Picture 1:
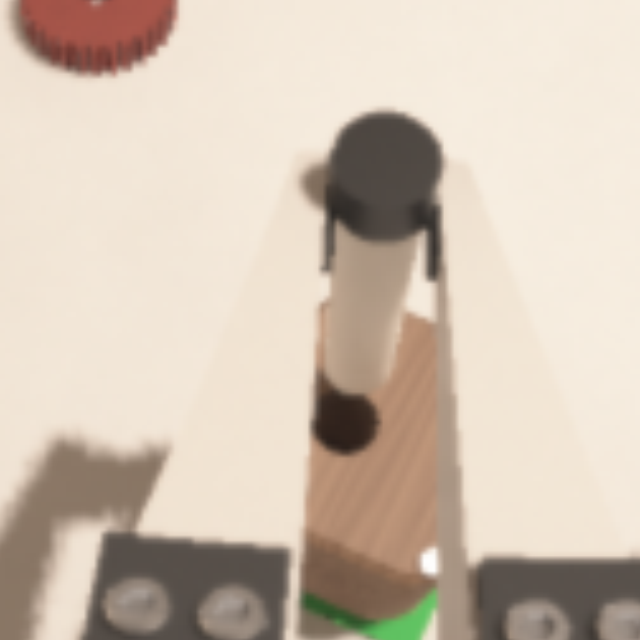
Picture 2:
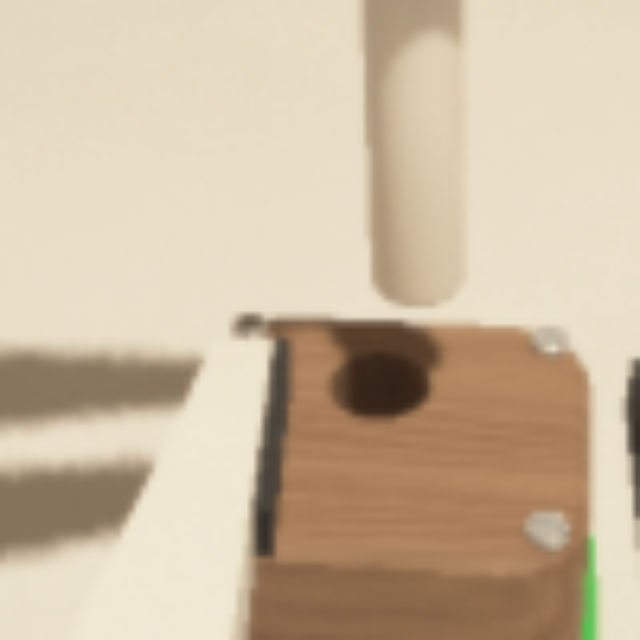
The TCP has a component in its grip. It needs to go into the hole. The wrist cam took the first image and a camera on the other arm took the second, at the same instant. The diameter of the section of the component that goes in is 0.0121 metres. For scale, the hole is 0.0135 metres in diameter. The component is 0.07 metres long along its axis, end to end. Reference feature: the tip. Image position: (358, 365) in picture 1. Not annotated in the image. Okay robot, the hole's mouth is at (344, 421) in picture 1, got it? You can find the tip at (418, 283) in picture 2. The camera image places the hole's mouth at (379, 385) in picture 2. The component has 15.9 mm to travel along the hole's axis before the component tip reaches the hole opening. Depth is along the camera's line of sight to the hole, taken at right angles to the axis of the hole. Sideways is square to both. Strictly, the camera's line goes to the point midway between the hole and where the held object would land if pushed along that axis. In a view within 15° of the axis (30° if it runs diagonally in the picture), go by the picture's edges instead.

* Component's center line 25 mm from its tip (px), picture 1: (366, 306)
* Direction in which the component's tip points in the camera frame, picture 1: [0.01, 0.57, 0.82]
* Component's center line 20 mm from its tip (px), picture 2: (416, 146)
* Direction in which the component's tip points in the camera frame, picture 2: [0.06, 0.84, 0.53]
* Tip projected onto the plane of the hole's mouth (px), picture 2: (418, 379)
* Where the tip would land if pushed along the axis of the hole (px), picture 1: (347, 395)
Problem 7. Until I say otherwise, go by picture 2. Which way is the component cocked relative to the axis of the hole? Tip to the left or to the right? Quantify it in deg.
Right, 1°
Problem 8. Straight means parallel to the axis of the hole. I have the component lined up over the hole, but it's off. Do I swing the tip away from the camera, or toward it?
Away from the camera.
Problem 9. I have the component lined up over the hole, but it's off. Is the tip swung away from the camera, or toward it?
Toward the camera.
